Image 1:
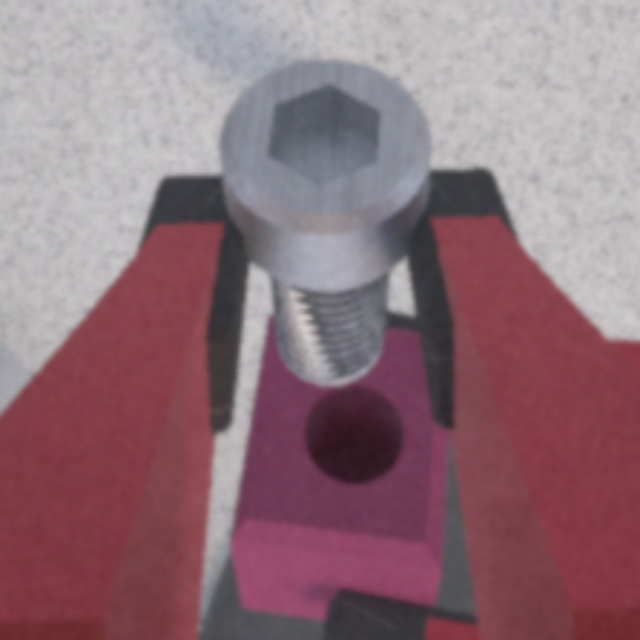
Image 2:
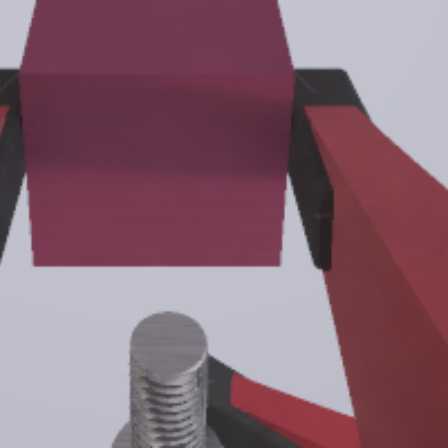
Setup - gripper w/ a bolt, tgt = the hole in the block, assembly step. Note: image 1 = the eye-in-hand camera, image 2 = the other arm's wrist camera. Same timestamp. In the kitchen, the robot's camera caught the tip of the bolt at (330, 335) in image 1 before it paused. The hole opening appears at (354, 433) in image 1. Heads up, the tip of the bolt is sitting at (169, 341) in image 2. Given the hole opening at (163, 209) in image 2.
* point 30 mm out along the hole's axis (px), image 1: (356, 321)
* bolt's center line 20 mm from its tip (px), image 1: (327, 238)
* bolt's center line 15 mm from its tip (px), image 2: (167, 410)
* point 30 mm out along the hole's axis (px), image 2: (162, 368)
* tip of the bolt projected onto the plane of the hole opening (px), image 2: (170, 194)
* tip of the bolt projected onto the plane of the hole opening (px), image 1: (331, 438)

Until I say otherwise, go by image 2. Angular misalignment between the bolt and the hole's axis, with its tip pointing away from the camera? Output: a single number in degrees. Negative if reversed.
-1

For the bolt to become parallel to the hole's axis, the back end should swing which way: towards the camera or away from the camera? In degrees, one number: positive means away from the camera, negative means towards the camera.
-1

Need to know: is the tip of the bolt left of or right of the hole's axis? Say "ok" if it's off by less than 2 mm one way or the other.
ok

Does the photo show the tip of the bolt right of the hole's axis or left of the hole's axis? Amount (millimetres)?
1 mm right

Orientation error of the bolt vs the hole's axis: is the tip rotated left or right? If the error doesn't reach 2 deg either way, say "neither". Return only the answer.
neither

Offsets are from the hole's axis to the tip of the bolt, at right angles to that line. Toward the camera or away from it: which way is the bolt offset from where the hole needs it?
Away
